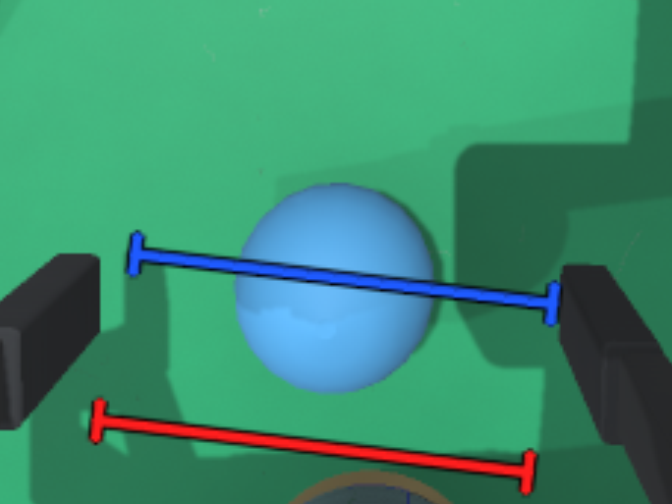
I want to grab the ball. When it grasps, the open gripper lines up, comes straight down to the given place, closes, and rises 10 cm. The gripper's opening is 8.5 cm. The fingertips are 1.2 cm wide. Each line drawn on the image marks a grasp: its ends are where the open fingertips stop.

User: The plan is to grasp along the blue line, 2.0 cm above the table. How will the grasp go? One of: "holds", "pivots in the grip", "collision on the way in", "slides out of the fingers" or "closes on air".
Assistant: holds
